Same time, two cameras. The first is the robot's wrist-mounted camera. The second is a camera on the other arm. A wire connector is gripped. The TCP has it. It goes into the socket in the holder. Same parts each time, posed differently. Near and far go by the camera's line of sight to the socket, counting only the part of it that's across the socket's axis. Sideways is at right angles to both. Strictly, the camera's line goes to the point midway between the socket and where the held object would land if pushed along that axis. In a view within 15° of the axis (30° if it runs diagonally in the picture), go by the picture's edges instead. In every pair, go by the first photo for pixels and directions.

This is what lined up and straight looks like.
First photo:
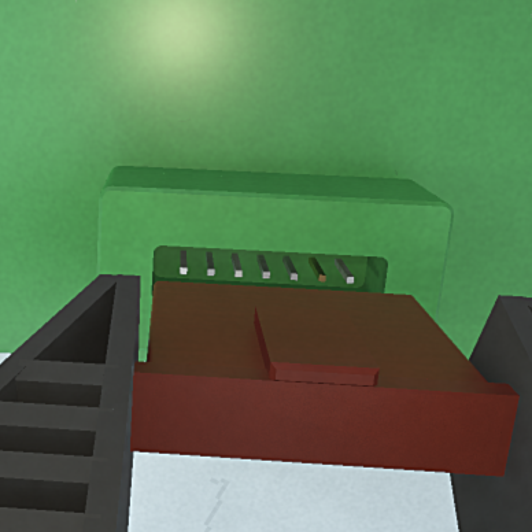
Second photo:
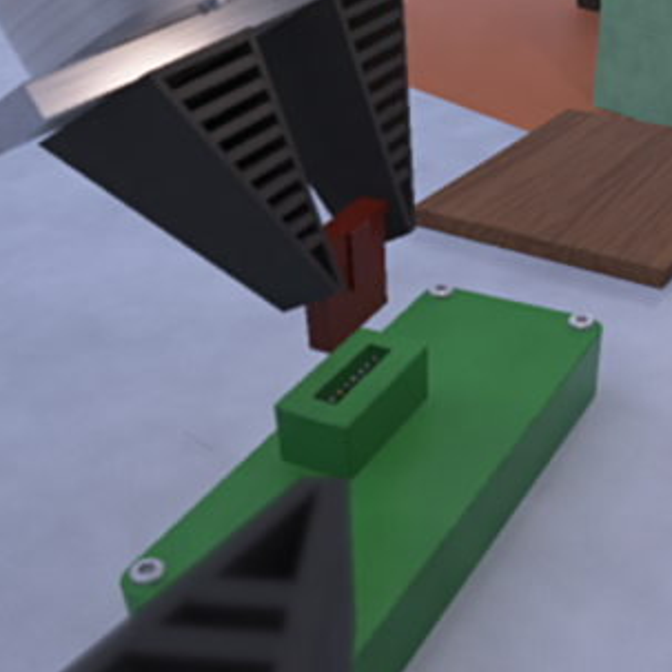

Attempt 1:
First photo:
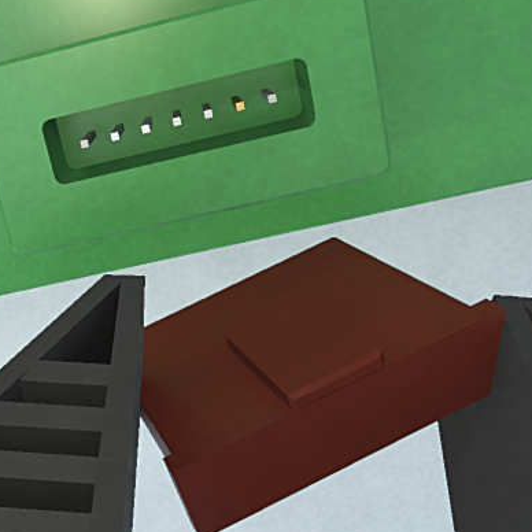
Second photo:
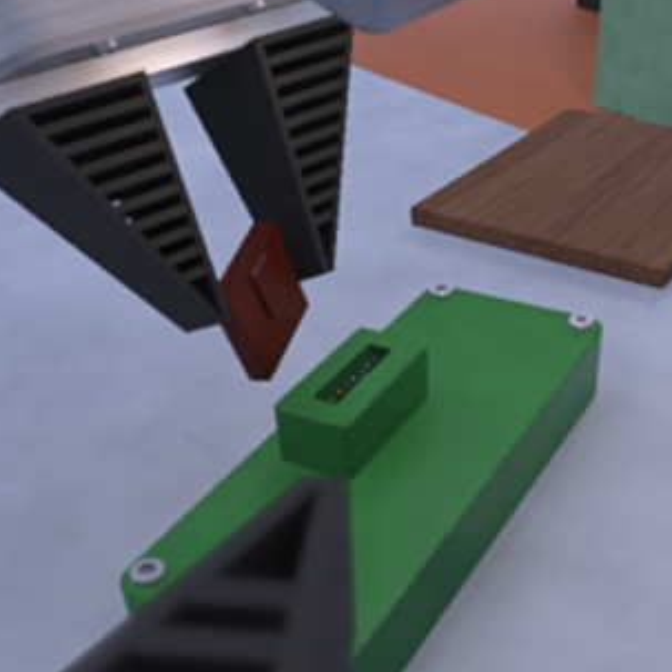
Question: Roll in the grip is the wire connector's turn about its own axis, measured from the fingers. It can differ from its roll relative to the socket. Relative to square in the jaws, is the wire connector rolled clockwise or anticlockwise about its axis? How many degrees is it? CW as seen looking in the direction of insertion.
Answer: Anticlockwise, 24°
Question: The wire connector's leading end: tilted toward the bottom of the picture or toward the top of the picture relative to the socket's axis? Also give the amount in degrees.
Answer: Up, 1°
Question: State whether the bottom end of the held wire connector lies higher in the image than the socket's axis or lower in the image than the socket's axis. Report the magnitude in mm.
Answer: Lower, 17.1 mm
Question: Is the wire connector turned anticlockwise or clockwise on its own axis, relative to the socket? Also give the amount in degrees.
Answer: Anticlockwise, 8°
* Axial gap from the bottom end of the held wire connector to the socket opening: 3.7 mm

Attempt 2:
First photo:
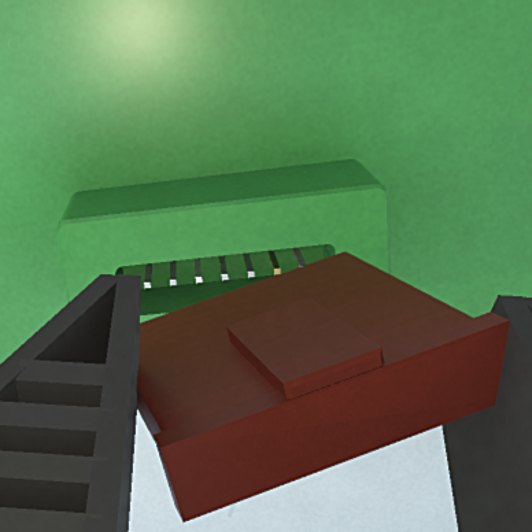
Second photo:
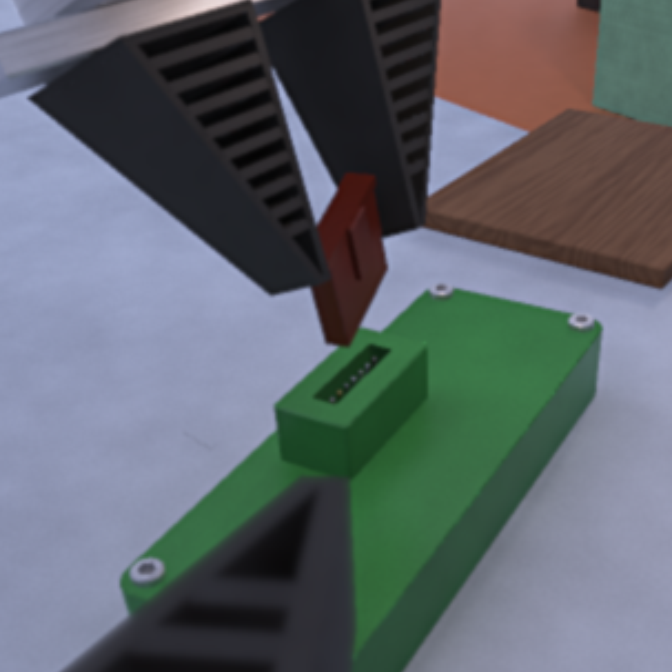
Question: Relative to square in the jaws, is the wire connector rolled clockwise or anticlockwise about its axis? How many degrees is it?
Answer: Anticlockwise, 19°
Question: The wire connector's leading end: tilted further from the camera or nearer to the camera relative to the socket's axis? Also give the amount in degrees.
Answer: 0°
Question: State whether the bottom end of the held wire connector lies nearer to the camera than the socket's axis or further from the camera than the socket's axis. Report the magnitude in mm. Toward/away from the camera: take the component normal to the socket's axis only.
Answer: Nearer, 2.4 mm
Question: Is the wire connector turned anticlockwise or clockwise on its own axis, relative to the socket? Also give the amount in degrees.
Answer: Anticlockwise, 8°
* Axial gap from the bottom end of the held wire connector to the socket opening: 17.0 mm

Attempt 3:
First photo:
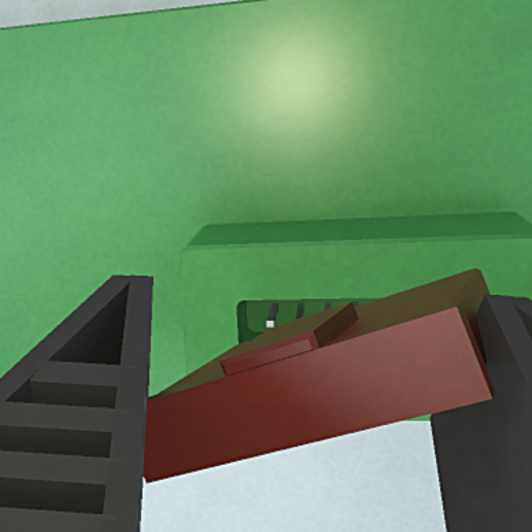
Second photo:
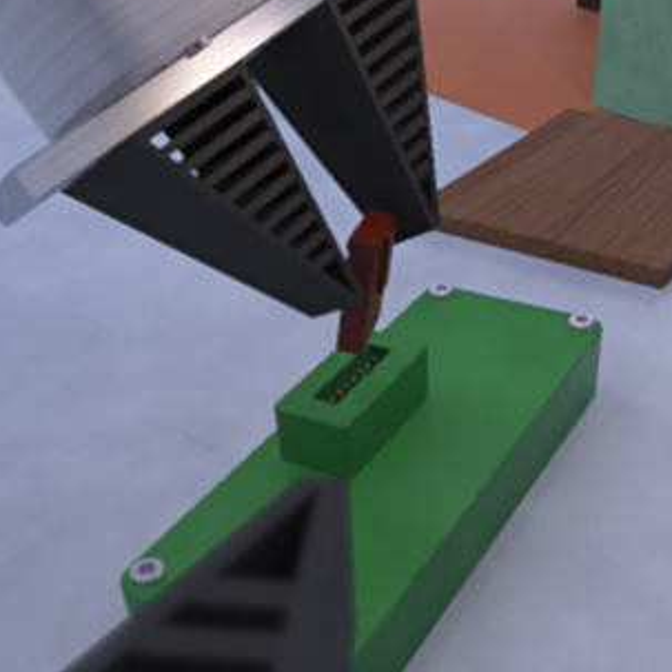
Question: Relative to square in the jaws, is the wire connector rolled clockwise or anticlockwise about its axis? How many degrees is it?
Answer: Anticlockwise, 26°
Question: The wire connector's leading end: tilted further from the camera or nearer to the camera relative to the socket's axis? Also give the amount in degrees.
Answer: Further, 5°
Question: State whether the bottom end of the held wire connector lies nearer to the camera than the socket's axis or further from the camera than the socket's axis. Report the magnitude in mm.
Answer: Nearer, 2.1 mm
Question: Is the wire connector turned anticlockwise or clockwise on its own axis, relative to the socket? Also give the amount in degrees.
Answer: Anticlockwise, 20°
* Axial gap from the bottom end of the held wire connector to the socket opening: 10.3 mm

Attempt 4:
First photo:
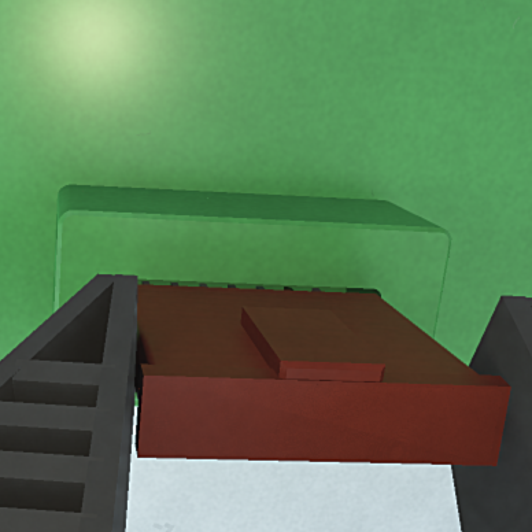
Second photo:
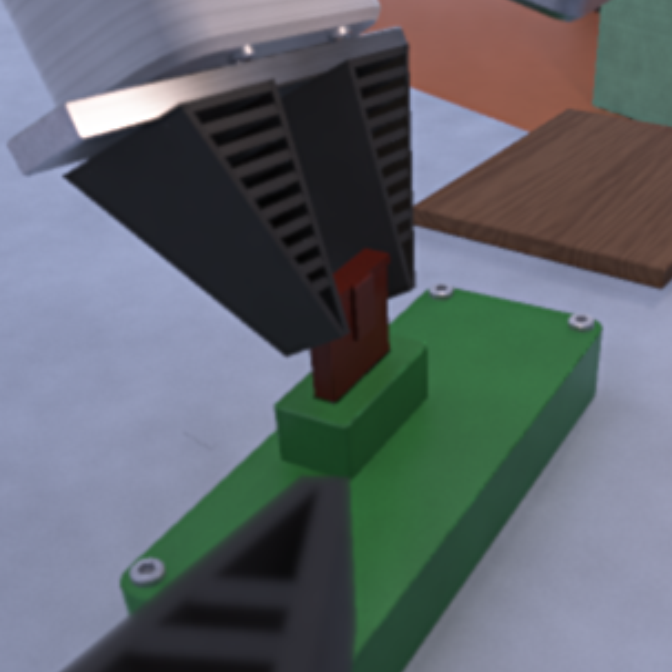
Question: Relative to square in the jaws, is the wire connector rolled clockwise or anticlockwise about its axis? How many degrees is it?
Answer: Clockwise, 1°
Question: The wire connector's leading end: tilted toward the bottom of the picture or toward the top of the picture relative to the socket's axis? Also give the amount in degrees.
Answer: 0°
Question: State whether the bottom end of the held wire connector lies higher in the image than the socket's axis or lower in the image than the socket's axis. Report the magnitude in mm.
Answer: 0.0 mm
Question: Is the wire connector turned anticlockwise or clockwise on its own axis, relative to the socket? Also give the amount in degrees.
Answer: 0°
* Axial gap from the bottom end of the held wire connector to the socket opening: 0.2 mm

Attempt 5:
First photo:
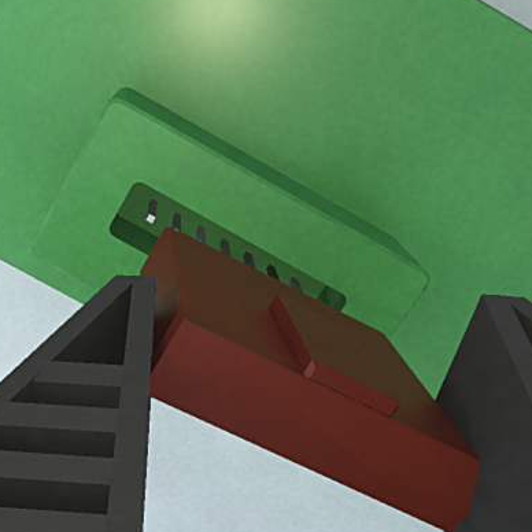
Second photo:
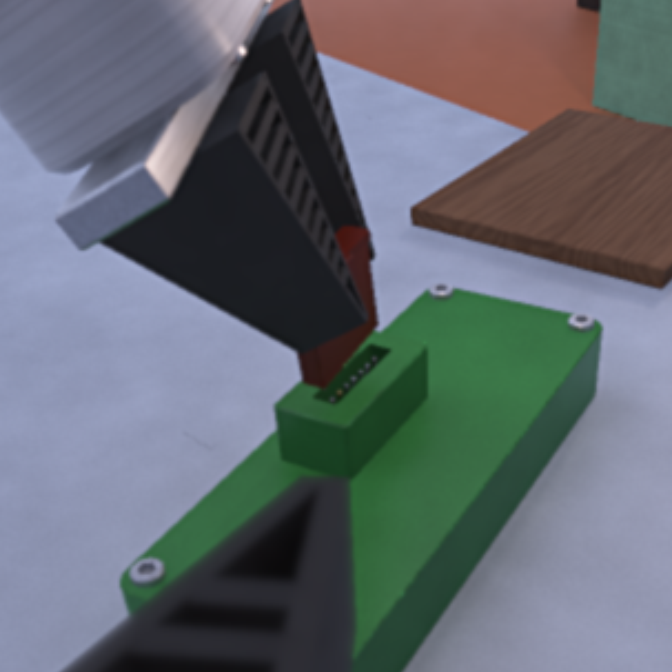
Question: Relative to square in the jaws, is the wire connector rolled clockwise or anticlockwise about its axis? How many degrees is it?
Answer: Clockwise, 26°
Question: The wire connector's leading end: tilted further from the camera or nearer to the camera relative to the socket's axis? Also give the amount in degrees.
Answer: Nearer, 5°
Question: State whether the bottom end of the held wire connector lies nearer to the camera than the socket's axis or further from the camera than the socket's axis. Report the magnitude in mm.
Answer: Further, 2.6 mm
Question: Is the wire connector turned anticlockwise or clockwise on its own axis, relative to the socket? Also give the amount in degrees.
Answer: Anticlockwise, 1°
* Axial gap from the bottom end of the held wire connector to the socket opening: 6.7 mm
